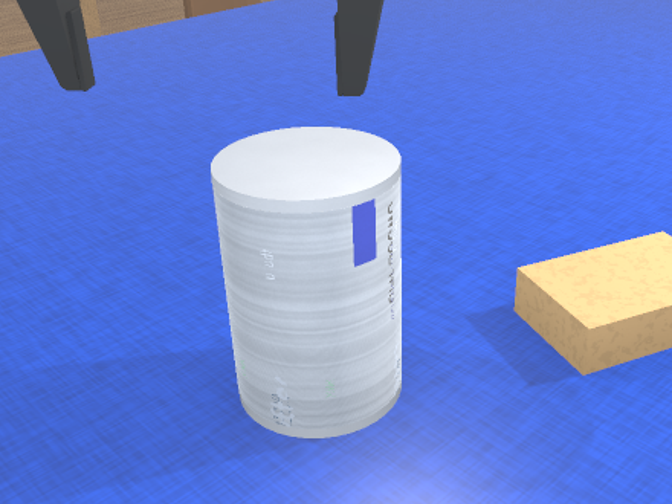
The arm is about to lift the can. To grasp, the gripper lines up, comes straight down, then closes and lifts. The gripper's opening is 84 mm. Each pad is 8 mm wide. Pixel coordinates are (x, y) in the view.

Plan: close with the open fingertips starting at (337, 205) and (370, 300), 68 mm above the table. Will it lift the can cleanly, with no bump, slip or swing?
Yes
